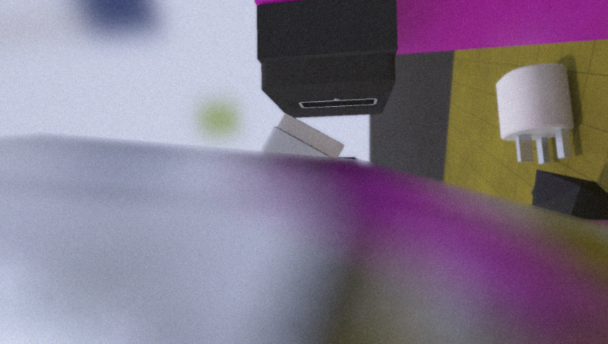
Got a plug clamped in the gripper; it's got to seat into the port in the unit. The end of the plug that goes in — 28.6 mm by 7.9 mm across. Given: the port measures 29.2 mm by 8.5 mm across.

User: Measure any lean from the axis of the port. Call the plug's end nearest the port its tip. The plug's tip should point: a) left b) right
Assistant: a
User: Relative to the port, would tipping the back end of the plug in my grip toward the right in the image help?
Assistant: Yes
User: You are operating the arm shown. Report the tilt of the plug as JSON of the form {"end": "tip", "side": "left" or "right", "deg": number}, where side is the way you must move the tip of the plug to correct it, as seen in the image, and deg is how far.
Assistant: {"end": "tip", "side": "left", "deg": 29.7}
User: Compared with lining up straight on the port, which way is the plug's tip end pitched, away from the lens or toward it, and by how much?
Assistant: Toward the lens, 3.2°
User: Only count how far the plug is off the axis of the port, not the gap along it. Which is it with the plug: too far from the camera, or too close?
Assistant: Too far from the camera, 5 mm.
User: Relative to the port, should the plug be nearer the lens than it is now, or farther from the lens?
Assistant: Nearer
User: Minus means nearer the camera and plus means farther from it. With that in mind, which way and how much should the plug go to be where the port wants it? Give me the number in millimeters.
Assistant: -5 mm
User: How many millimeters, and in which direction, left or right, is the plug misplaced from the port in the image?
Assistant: 10 mm, left
